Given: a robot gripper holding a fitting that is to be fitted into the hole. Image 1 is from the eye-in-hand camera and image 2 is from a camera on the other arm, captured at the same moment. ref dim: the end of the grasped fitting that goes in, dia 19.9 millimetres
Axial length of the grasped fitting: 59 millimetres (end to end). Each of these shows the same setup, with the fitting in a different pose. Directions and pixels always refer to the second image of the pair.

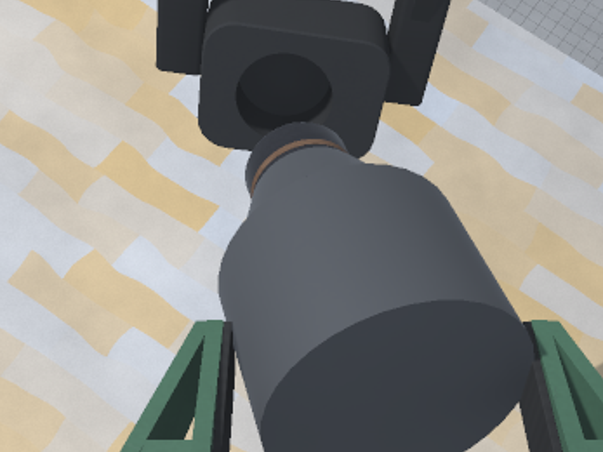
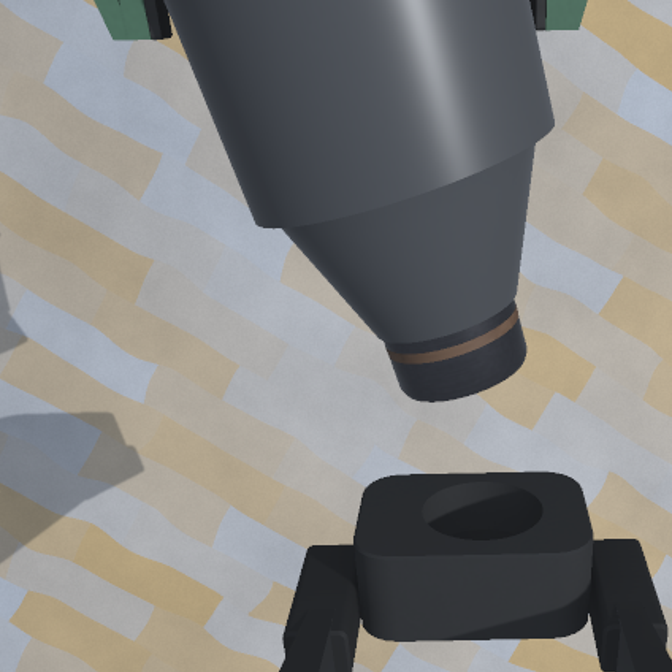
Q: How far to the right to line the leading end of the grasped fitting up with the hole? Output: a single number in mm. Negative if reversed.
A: 2.4
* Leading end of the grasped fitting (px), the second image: (464, 371)

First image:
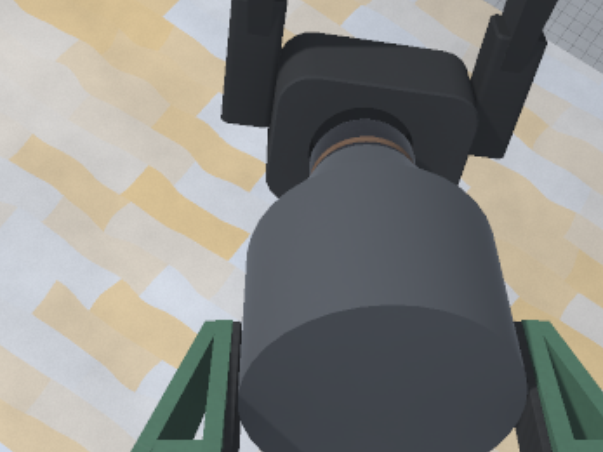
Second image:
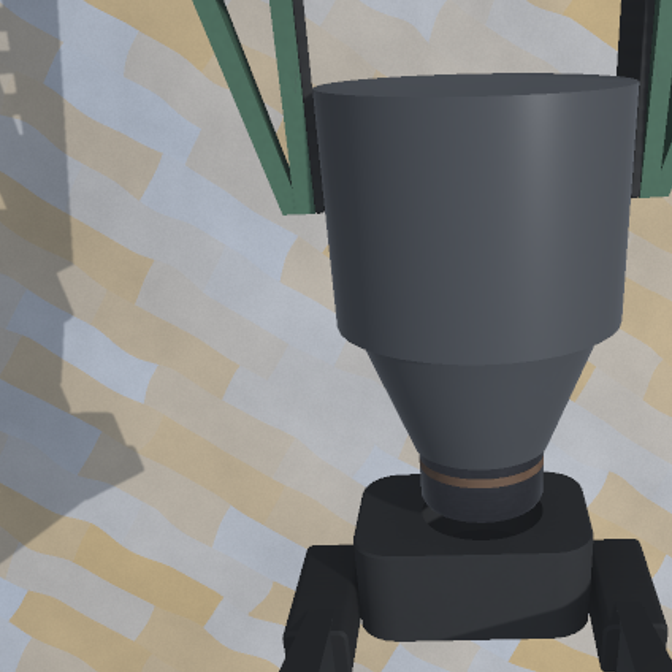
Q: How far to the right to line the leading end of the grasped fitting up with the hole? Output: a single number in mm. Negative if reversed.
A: 0.0
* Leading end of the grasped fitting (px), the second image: (482, 494)

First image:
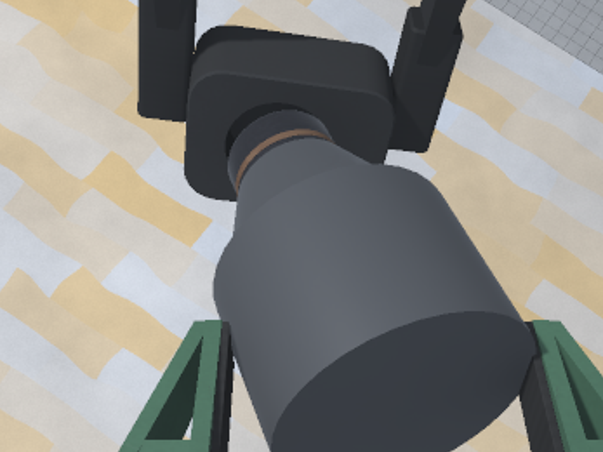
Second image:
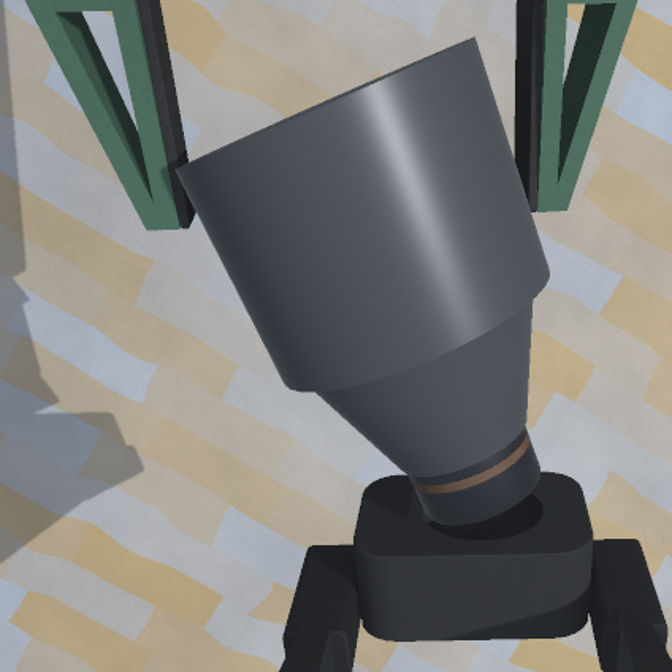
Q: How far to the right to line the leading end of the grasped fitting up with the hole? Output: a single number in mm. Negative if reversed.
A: -0.3
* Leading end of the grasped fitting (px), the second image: (483, 491)

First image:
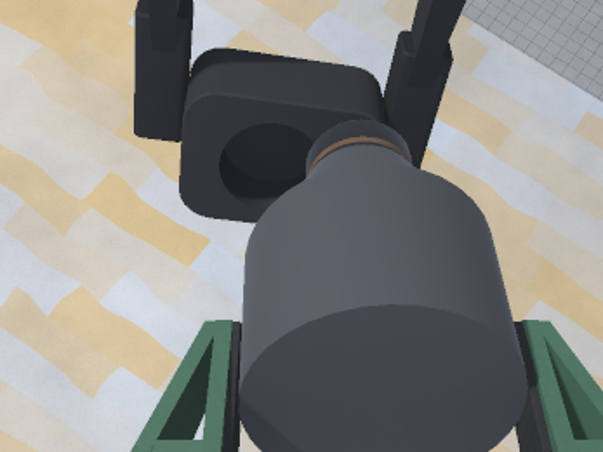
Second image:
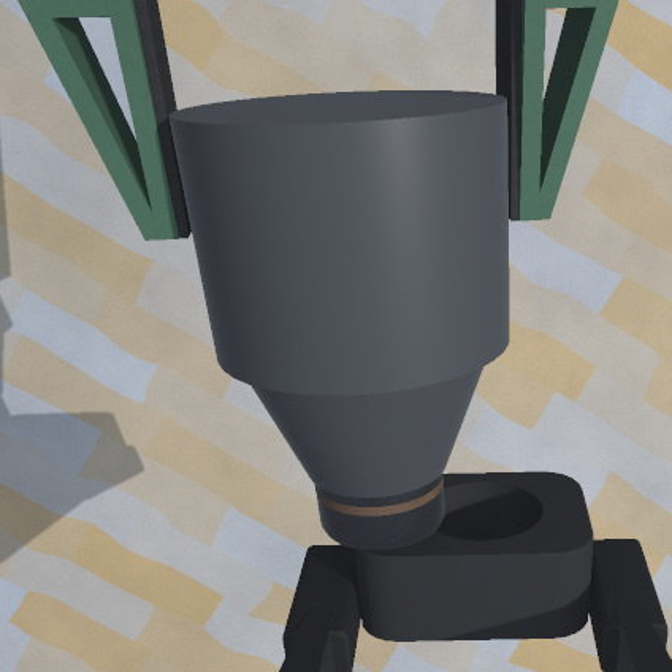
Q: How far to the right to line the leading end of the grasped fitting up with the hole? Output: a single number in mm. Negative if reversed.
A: 16.2
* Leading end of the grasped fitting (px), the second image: (383, 519)
